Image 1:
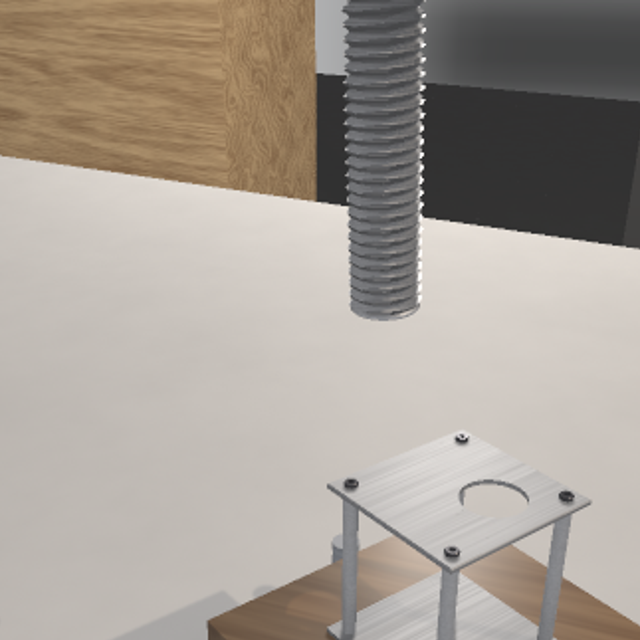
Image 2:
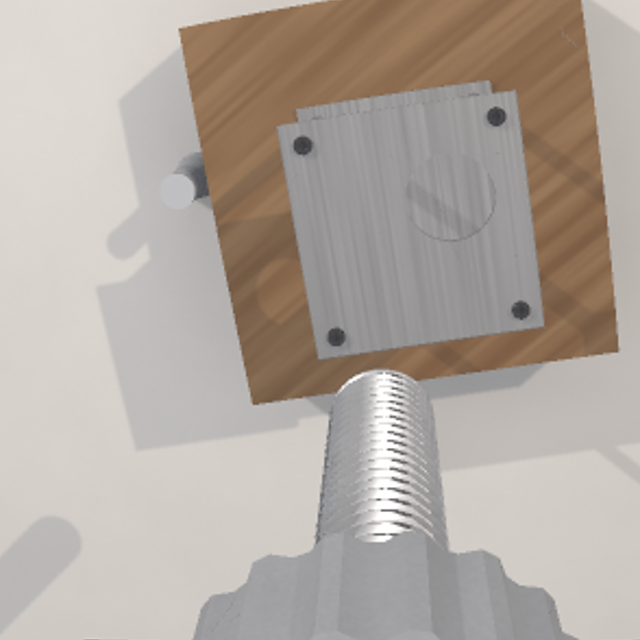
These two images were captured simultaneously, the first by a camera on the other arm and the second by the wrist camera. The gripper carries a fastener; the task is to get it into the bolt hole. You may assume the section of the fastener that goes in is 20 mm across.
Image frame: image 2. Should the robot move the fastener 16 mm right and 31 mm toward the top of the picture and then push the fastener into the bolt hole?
No. Tilt the fastener's tail end 2.4 degrees toward the top of the picture, pivoting on its tip. Then make that move, and slide it straight in.
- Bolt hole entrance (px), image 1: [493, 498]
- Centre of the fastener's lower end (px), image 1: [385, 306]
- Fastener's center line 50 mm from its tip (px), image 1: [384, 118]
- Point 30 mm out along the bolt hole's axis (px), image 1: [502, 411]
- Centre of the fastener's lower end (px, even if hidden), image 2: [381, 415]
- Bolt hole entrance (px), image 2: [450, 197]
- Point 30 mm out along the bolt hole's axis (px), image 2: [460, 219]
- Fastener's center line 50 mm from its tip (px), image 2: [381, 554]
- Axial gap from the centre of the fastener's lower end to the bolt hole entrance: 63 mm
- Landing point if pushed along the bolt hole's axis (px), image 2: [381, 323]
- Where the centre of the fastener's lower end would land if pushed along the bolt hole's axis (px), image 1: [378, 499]

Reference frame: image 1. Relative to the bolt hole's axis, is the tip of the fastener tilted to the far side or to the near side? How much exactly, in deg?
Far side, 1.3 degrees

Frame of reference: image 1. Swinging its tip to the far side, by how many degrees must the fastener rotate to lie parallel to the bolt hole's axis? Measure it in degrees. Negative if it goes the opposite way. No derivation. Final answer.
-1.3
